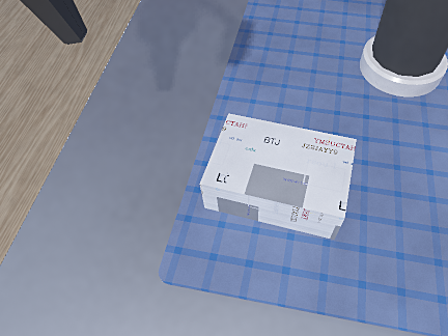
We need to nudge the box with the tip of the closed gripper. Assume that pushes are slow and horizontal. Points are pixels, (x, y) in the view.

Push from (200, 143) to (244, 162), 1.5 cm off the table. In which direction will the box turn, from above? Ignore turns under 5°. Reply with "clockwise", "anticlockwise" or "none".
none
